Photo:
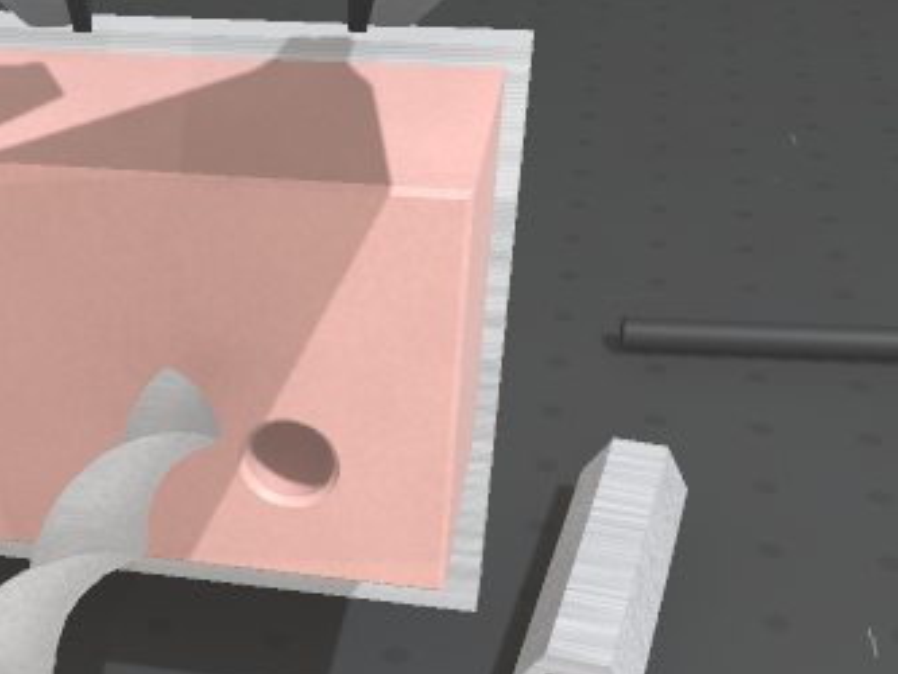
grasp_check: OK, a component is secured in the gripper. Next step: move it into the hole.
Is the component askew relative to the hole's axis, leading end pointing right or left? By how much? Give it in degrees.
Right, 5°
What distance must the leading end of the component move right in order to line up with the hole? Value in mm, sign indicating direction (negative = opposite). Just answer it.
11.2
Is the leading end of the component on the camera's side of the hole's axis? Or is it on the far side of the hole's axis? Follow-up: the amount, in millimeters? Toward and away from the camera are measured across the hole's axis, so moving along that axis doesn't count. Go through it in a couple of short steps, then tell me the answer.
Leading end at (189, 404), hole at (288, 464)
Gap along the axis ≈ 4.2 mm
Pushed straight in, it lands at (199, 382)
Its miss has a component of 40.7 px towards the camera
Scale that way ≈ 8.43 px/mm
Offset = 40.7 / 8.43 = 4.8 mm
=> Camera's side, 4.8 mm
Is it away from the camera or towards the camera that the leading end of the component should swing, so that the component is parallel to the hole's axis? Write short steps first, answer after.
Leading end at (189, 404)
30 mm back along its center line: (73, 565)
If it were straight, that would be at (94, 599)
The difference has a component of 21.7 px towards the camera
At about 9.27 px/mm, that's 21.7 / 9.27 = 2.3 mm
Its rear end leans asin(2.3 / 30) = 4° that way, so its leading end points away from the camera
=> Towards
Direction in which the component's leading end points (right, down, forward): [0.29, -0.54, 0.79]
